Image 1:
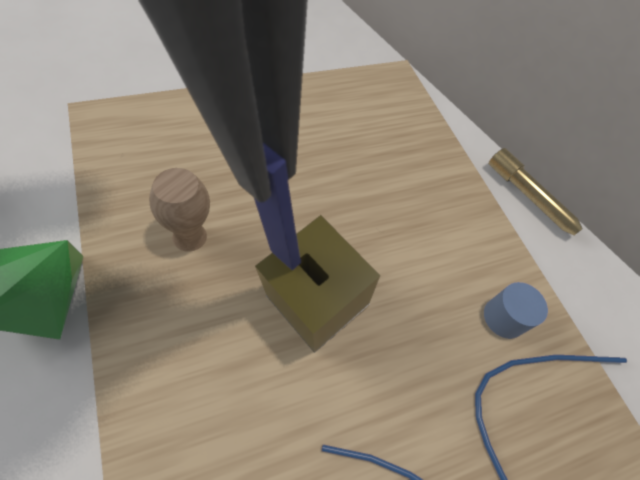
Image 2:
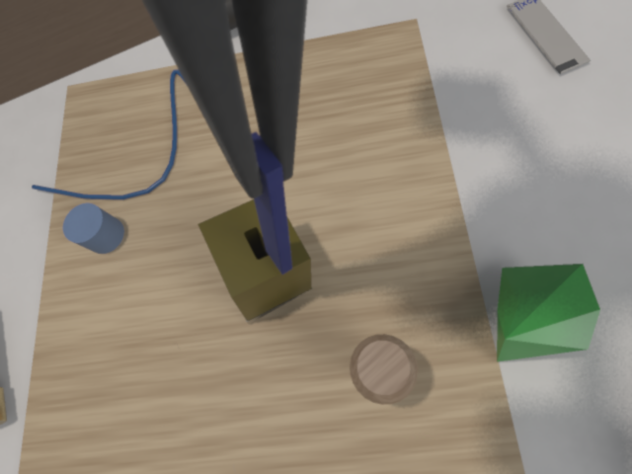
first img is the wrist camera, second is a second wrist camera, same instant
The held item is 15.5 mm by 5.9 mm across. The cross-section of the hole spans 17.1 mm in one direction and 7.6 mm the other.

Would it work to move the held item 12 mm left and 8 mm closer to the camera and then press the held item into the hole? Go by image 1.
Not yet. That move goes the wrong way. Turn the held item 6° clockwise, as seen from its tail end. Move the held item 12 mm right and 8 mm closer to the camera. Then slide it straight in.
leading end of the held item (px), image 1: (285, 256)
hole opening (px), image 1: (312, 269)
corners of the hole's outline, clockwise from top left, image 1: (295, 261), (307, 252), (330, 277), (318, 287)
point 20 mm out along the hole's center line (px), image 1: (312, 253)
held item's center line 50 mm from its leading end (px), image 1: (274, 208)
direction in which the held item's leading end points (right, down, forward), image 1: [0.01, 0.39, 0.92]
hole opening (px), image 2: (257, 243)
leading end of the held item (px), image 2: (279, 259)
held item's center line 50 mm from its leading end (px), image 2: (270, 210)
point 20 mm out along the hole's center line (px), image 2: (251, 226)
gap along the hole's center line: 2 mm
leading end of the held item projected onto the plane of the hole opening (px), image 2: (279, 260)
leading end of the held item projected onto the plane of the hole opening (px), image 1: (285, 257)
